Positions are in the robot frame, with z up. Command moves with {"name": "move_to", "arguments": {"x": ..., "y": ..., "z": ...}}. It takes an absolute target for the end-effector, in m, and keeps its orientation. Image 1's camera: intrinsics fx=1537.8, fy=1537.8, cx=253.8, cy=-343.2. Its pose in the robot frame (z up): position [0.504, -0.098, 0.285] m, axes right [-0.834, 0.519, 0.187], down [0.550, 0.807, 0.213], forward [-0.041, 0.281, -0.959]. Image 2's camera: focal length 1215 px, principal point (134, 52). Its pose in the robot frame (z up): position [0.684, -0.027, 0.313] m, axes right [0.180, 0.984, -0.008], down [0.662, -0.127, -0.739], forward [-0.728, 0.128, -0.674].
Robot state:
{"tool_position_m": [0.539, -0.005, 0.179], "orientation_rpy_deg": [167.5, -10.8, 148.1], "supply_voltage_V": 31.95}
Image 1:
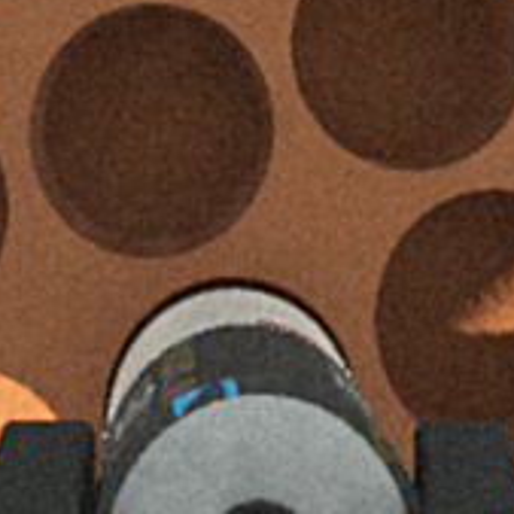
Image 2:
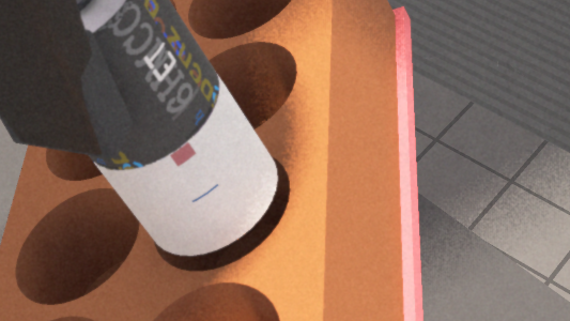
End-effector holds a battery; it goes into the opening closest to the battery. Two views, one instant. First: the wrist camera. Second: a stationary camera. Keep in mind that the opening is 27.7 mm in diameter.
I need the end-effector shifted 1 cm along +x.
{"name": "move_to", "arguments": {"x": 0.549, "y": -0.005, "z": 0.179}}
